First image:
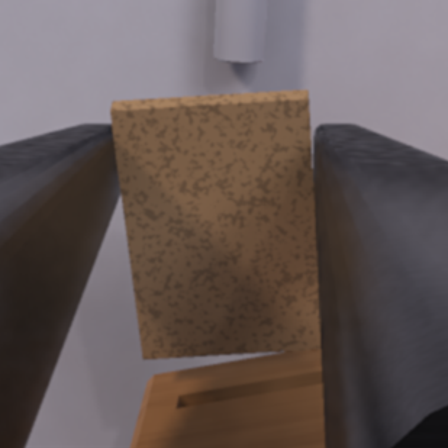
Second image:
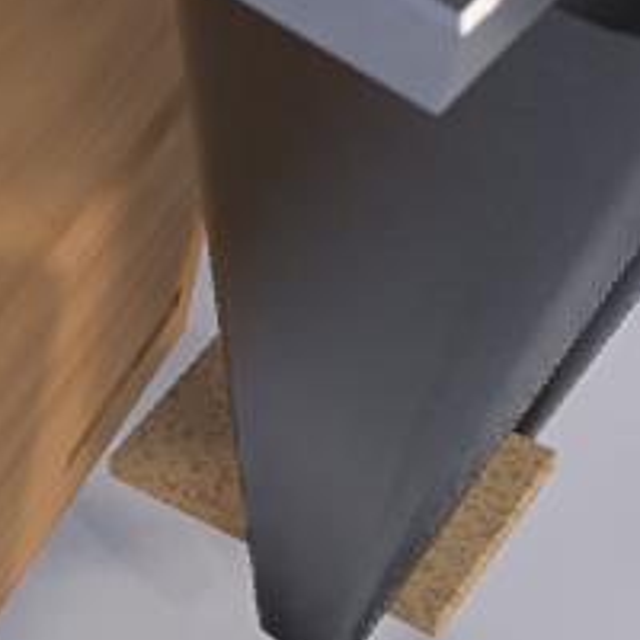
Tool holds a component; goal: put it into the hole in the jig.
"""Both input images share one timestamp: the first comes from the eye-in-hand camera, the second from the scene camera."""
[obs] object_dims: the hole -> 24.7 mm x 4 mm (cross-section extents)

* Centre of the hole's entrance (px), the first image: (272, 385)
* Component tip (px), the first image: (232, 349)
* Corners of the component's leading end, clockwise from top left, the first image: (144, 349), (321, 338), (322, 350), (142, 360)
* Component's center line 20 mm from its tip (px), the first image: (220, 216)
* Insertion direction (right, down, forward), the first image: [0.18, 0.95, 0.24]
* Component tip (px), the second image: (173, 391)
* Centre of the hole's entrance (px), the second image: (125, 378)
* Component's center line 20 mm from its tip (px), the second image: (347, 472)
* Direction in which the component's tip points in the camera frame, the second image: [-0.77, -0.32, 0.56]
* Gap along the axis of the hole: 3.8 mm
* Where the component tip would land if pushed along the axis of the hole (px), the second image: (140, 375)
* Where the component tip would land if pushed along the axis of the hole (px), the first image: (238, 376)
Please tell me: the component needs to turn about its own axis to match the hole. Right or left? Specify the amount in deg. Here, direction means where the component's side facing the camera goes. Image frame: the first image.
0 deg
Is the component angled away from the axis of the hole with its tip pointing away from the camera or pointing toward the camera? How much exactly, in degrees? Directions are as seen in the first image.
14 deg away
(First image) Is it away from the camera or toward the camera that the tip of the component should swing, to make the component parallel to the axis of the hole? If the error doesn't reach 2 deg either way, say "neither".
Toward
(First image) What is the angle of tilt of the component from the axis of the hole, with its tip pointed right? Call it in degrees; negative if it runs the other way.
-6
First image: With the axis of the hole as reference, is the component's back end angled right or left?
Right
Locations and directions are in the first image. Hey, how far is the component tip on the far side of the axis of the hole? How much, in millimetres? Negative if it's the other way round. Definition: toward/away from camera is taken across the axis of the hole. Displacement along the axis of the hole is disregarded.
+5.4
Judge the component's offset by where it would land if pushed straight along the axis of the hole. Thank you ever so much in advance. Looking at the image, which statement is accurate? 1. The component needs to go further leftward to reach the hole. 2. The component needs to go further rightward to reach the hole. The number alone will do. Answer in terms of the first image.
2
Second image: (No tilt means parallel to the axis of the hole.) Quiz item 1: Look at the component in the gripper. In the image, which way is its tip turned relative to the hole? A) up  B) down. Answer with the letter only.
B
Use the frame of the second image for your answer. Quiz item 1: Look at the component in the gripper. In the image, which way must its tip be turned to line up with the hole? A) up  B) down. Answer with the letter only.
A
